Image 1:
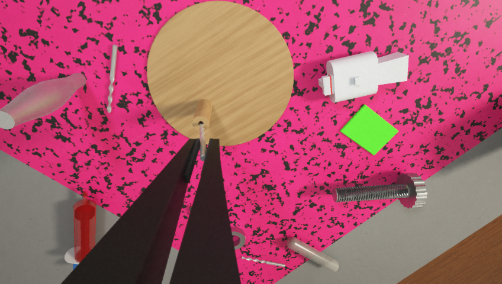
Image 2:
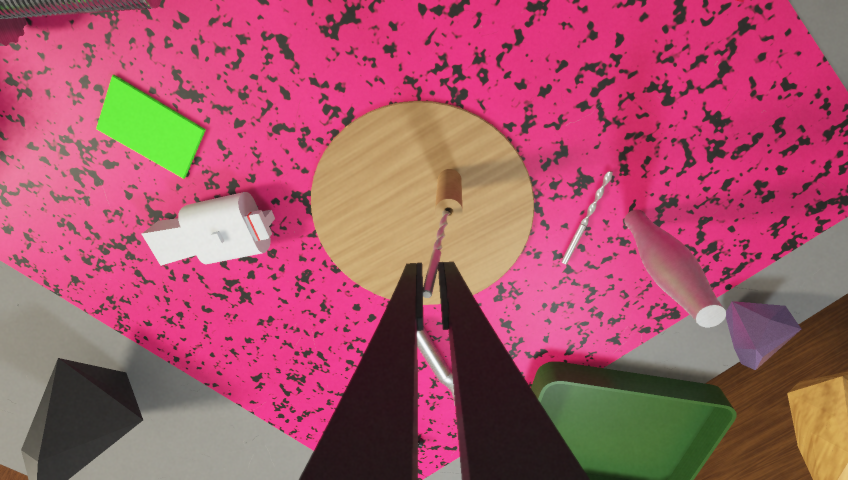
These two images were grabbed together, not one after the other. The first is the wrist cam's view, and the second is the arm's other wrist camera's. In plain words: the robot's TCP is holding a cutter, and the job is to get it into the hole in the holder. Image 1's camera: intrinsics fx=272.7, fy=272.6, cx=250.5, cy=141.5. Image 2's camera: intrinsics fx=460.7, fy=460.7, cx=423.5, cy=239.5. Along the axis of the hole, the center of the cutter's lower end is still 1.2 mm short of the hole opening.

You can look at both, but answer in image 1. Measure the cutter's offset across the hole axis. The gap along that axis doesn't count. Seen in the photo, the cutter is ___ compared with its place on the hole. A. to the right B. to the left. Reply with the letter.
A
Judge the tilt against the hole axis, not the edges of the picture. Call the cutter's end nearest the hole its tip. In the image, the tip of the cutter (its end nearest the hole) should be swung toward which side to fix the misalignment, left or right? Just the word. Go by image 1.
right
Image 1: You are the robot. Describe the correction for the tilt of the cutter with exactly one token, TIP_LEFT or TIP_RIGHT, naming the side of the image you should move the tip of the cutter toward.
TIP_RIGHT
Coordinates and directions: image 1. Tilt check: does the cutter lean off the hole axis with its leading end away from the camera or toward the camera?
Away
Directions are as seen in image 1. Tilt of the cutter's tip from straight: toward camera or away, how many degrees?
Away, 6°
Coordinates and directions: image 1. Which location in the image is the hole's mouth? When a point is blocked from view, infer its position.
(200, 123)
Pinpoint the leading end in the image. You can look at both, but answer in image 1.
(202, 124)
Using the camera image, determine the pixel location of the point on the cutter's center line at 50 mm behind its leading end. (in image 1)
(203, 150)
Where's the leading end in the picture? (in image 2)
(446, 212)
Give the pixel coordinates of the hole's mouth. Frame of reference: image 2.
(448, 211)
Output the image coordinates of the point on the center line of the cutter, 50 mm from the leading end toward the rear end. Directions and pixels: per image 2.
(431, 275)
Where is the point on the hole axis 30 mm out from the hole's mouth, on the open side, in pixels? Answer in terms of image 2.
(447, 241)
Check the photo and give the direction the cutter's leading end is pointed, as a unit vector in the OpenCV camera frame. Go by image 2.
[0.16, -0.55, 0.82]
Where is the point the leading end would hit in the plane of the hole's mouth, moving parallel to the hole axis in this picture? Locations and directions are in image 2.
(446, 211)
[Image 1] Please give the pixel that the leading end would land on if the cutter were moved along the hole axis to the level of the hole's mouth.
(202, 124)
